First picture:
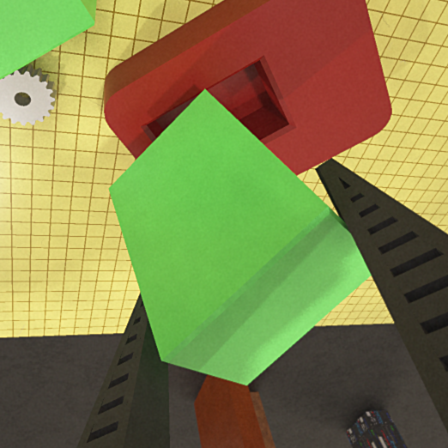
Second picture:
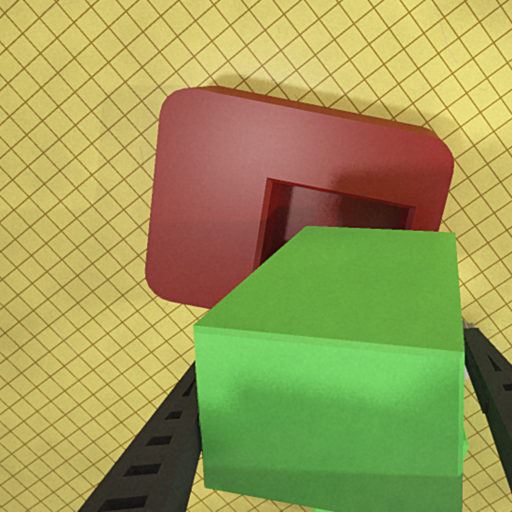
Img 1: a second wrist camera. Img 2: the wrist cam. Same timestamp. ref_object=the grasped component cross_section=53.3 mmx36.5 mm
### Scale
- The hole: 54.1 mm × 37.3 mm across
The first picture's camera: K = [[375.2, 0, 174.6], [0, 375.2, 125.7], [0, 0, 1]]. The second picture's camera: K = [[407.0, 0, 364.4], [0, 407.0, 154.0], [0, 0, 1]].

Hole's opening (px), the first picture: (221, 127)
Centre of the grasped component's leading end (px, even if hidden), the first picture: (184, 161)
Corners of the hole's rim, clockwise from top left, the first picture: (146, 127), (261, 61), (291, 126), (188, 182)
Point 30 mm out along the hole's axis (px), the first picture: (242, 169)
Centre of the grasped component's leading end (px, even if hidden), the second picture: (379, 277)
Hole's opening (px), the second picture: (332, 241)
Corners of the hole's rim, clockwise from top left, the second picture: (271, 183), (409, 210), (389, 296), (257, 271)
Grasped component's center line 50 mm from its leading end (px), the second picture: (346, 363)
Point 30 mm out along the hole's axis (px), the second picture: (322, 280)
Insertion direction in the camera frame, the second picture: [0.02, -0.20, 0.98]
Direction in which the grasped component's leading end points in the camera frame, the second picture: [0.19, -0.12, 0.97]
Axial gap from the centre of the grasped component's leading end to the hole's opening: 14 mm
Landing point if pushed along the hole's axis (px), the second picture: (378, 259)
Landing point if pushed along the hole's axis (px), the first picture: (179, 142)
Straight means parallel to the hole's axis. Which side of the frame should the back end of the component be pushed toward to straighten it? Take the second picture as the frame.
Right
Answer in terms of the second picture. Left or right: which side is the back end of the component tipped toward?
Left
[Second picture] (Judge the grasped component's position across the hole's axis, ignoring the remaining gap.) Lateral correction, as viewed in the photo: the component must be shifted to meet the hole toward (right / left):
Left
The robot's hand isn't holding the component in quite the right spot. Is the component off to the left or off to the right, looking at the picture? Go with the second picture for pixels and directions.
It's off to the right.
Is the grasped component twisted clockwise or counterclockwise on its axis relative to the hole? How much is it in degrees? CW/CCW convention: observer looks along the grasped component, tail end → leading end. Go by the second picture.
Counterclockwise, 12.6 deg
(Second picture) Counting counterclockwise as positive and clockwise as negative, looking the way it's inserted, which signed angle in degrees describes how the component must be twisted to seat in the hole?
-12.6°
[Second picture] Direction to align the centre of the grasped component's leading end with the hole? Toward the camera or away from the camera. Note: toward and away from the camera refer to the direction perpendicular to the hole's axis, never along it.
Toward
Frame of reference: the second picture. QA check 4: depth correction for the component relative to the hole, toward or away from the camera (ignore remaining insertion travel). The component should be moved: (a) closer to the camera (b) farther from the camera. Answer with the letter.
a
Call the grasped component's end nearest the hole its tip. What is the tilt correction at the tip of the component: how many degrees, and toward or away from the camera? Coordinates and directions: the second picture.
3.5° toward the camera
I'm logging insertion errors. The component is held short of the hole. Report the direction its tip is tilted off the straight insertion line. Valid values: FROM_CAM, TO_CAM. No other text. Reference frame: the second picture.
FROM_CAM
